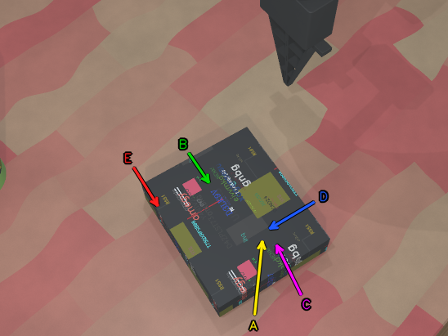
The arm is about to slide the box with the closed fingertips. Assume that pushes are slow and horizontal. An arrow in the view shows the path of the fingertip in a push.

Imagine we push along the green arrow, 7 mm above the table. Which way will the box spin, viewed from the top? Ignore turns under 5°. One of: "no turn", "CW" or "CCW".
no turn
